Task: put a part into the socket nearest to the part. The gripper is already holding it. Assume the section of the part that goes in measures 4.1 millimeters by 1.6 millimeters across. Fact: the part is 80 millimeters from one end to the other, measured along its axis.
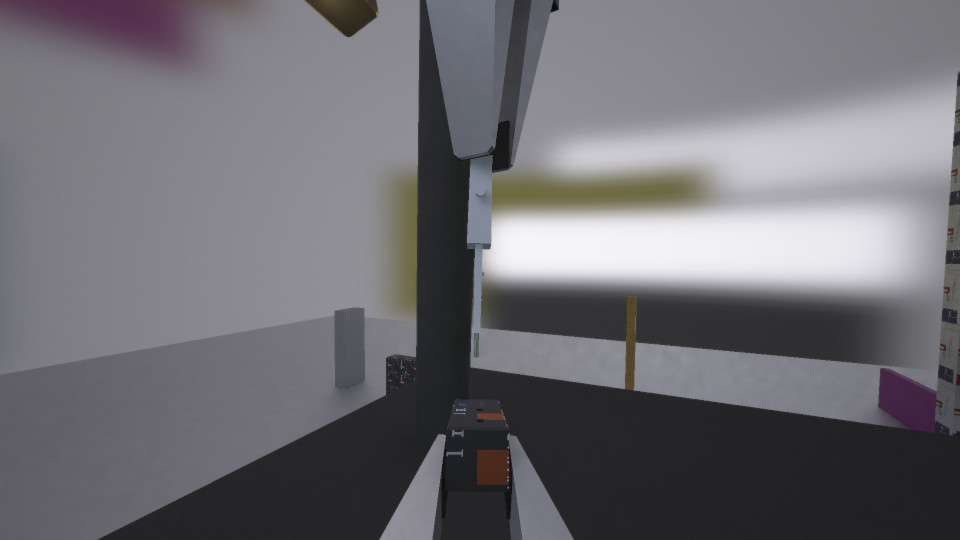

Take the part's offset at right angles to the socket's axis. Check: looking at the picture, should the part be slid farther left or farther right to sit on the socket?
Farther right
